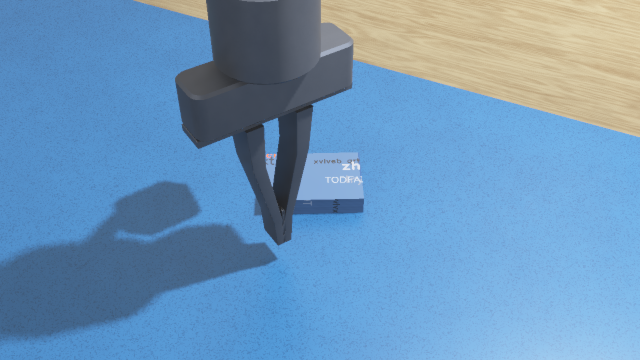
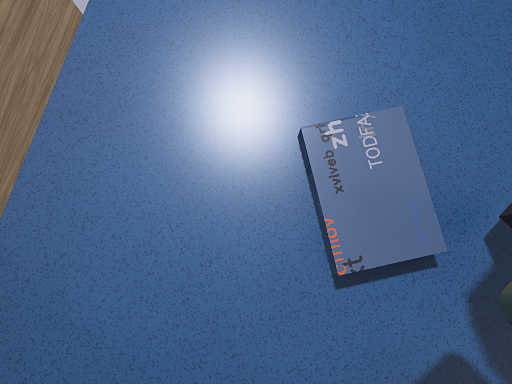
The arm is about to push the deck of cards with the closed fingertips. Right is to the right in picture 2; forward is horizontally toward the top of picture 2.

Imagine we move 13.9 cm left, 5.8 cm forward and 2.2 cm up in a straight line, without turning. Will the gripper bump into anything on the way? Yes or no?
No
